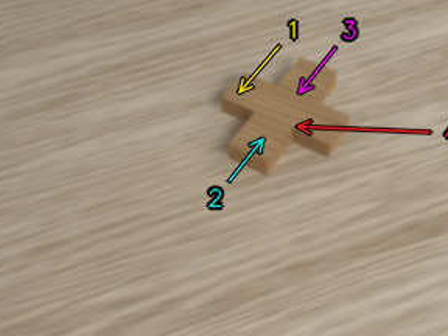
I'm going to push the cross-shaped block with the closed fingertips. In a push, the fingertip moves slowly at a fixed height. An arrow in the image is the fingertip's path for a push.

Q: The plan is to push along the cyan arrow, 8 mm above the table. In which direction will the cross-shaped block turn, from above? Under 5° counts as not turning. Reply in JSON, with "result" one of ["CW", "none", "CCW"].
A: {"result": "none"}
